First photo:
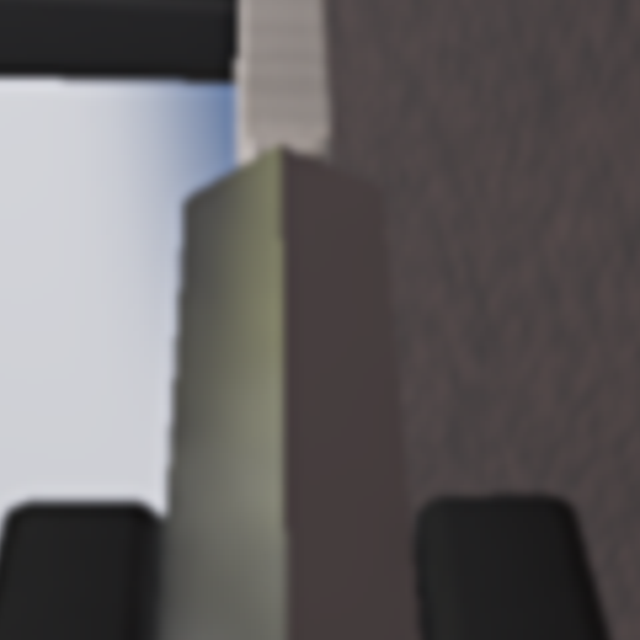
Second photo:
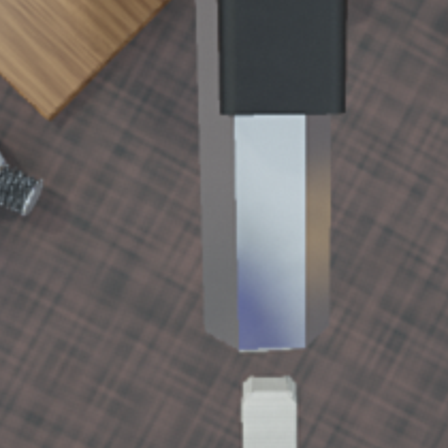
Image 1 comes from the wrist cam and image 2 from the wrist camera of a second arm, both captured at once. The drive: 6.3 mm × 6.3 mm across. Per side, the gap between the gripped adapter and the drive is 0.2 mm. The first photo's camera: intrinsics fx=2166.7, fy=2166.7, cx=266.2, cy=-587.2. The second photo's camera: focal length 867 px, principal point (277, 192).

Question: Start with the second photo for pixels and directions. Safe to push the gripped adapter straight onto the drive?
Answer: Not yet. Roll the gripped adapter 5 deg clockwise, as seen from its tail end. Then guide it straight on.
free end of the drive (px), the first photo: (284, 176)
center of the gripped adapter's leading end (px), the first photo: (285, 240)
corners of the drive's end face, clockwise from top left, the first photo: (247, 142), (324, 144), (321, 210), (244, 208)
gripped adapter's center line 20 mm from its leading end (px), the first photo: (288, 470)
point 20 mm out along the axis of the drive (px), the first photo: (288, 385)
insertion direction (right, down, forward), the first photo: [0.00, -0.28, 0.96]
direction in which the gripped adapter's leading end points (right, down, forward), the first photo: [0.00, -0.28, 0.96]
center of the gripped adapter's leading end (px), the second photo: (267, 330)
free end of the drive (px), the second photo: (269, 384)
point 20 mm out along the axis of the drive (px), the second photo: (267, 222)
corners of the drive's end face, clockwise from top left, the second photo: (247, 375), (290, 375), (291, 393), (247, 394)
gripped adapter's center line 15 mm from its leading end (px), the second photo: (266, 206)
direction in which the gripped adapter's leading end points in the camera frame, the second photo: [0.01, 0.98, 0.21]
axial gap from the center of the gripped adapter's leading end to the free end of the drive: 7 mm
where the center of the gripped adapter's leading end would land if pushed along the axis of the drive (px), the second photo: (268, 384)
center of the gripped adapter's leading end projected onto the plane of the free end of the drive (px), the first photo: (284, 174)
